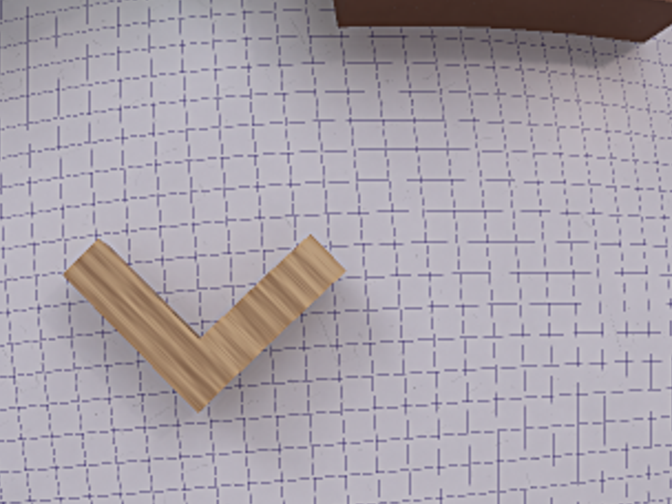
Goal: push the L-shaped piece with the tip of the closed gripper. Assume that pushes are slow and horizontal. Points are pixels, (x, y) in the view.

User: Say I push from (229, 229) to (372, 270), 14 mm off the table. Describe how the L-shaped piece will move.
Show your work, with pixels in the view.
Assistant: In the view, it goes mostly right.
The center of mass is at (203, 316).
The push's line passes above the center of mass.
Pushing right, above the center of mass, turns it clockwise.
Answer: It slides, and turns clockwise by about 20° (seen from above).
